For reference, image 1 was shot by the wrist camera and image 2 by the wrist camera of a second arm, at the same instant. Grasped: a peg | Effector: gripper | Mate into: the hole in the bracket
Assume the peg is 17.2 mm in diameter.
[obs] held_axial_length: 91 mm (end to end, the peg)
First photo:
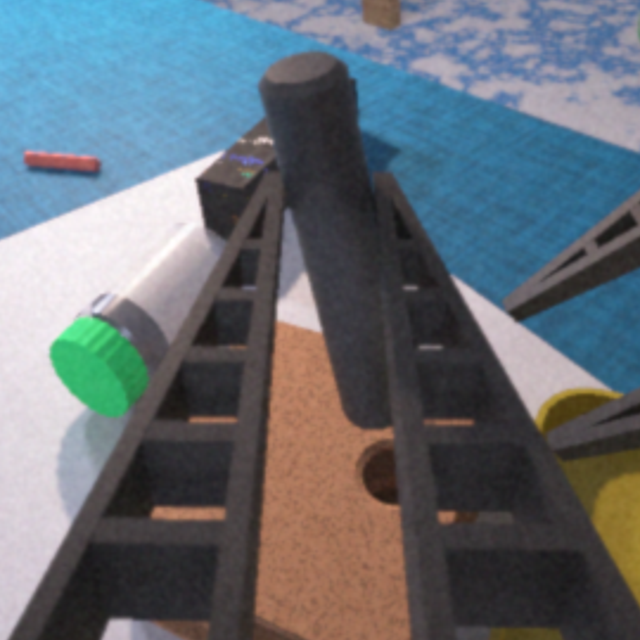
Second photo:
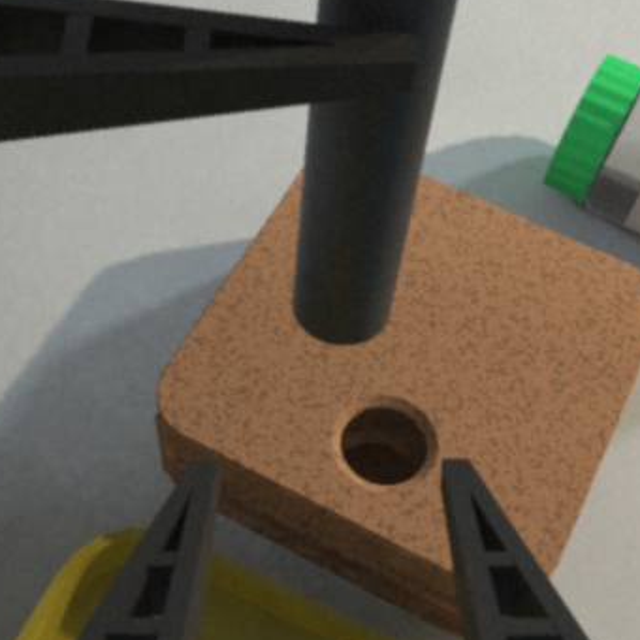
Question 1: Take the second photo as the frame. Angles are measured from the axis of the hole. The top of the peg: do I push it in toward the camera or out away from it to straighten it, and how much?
In toward the camera, 6 degrees

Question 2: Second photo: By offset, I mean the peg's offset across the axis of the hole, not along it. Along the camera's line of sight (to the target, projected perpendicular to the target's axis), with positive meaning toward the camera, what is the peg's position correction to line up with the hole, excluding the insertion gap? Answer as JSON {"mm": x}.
{"mm": 0.9}

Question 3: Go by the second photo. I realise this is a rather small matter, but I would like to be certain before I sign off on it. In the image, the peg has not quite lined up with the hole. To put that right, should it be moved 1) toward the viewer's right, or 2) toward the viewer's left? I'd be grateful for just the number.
1

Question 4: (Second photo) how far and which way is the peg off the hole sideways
14.0 mm left

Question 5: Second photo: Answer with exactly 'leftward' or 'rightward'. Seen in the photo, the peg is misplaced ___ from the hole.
leftward
